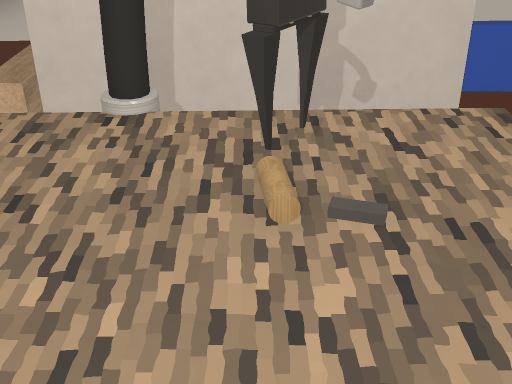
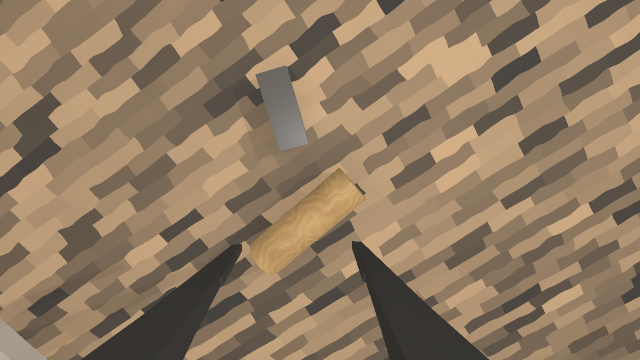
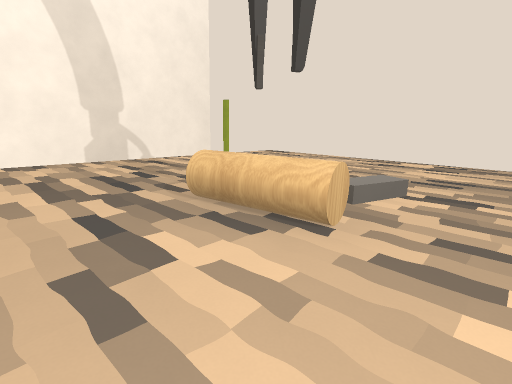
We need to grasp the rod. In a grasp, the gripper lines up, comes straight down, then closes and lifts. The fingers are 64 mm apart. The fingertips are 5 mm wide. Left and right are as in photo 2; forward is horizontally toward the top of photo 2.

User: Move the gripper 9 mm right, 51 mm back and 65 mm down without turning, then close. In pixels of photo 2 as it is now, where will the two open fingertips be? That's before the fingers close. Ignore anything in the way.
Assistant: (276, 265) and (349, 263)

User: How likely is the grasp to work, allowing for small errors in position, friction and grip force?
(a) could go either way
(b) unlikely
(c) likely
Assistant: b
